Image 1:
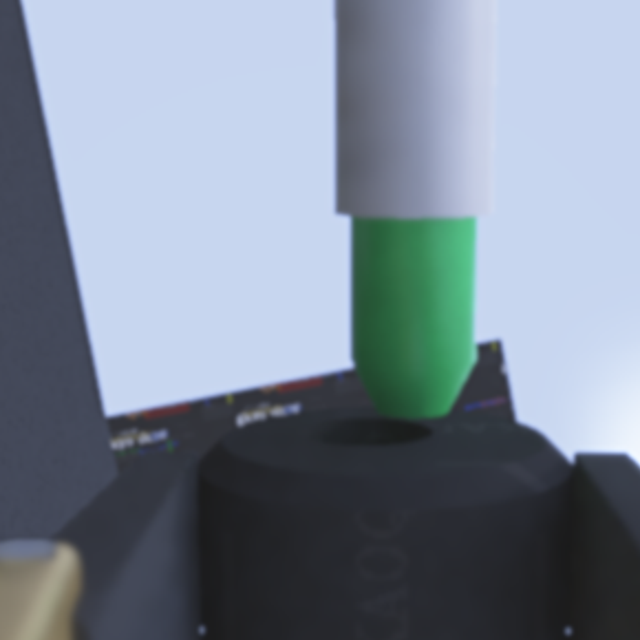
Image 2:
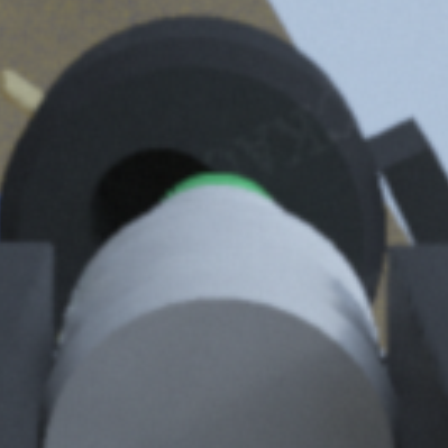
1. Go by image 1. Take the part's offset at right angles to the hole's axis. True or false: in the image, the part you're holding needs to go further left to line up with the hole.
True
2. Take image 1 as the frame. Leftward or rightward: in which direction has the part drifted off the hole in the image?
Rightward
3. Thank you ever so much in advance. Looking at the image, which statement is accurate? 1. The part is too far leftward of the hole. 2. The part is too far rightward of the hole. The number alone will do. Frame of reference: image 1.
2
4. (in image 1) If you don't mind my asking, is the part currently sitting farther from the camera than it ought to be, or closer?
closer
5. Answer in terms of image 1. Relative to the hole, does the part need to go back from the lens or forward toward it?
Back from the lens, 3 mm.
